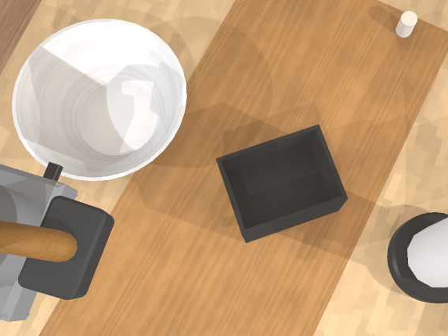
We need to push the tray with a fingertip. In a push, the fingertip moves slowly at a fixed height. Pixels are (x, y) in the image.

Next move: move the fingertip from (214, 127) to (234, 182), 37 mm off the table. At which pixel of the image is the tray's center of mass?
(280, 187)

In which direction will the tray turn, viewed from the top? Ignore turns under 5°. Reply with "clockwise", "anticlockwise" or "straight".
anticlockwise
